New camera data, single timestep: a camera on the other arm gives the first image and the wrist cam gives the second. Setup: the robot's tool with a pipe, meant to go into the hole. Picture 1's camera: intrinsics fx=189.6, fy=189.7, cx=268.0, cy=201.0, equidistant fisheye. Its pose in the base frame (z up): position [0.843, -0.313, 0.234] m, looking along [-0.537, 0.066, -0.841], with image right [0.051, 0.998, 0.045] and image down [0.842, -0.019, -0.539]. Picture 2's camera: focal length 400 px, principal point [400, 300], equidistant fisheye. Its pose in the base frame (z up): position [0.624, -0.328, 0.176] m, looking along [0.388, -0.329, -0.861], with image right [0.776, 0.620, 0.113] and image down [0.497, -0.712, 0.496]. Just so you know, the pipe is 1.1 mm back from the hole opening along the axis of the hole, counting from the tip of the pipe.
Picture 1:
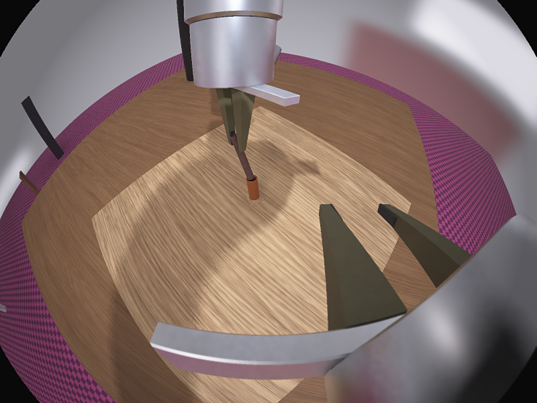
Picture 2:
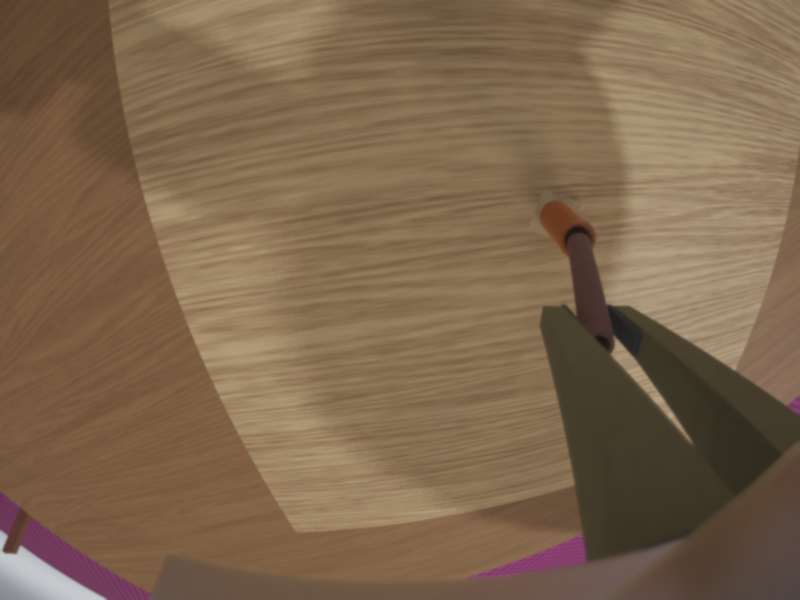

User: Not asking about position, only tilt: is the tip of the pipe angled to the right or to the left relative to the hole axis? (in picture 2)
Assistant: right
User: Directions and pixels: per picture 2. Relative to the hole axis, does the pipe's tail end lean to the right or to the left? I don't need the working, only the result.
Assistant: left
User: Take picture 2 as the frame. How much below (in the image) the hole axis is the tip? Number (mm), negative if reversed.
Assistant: 1.0
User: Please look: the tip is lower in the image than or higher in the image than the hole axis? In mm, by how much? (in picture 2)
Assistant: lower, 1.0 mm
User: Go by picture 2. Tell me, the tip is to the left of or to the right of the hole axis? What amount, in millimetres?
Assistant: 0.0 mm
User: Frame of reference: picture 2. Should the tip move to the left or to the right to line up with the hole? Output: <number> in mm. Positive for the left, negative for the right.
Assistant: 0.0
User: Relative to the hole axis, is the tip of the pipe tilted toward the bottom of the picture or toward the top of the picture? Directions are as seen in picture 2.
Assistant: up
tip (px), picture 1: [250, 177]
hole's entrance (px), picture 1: [251, 178]
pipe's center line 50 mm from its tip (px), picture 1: [234, 138]
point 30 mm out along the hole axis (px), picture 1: [248, 155]
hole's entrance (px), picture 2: [578, 240]
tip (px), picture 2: [578, 244]
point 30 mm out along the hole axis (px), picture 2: [612, 276]
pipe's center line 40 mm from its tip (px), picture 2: [592, 312]
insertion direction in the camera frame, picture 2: [0.09, -0.45, 0.89]
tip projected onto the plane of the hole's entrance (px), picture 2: [577, 243]
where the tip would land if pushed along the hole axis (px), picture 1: [251, 178]
